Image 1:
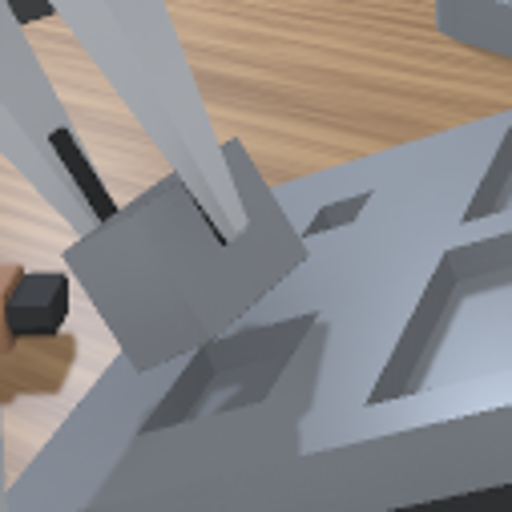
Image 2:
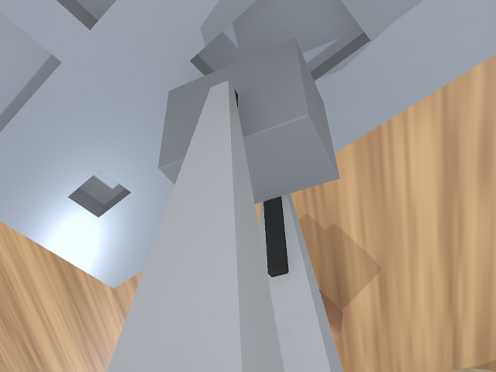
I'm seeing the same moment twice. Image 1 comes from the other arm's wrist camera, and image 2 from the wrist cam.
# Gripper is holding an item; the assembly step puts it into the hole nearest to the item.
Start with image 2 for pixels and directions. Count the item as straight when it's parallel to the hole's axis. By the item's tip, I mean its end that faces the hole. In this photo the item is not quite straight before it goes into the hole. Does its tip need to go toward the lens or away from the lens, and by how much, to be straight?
Away from the lens, 10°
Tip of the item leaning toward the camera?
Yes
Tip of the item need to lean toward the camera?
No
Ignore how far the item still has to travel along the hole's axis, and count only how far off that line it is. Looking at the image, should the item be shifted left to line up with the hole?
No
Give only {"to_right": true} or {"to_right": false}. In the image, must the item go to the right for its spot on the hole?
{"to_right": true}
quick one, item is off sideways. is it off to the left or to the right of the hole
to the left
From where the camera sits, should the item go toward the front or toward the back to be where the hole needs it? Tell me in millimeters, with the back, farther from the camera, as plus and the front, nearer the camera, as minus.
-9 mm
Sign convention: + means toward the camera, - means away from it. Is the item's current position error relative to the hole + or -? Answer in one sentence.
The error is -.
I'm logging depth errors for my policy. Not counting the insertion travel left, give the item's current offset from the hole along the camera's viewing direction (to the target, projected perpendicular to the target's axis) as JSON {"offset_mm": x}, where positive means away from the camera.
{"offset_mm": 9}
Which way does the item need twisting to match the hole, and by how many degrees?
Counterclockwise, 17°
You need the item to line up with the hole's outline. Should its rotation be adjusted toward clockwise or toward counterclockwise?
It should be adjusted toward counterclockwise.
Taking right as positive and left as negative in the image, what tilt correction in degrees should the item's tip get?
5°
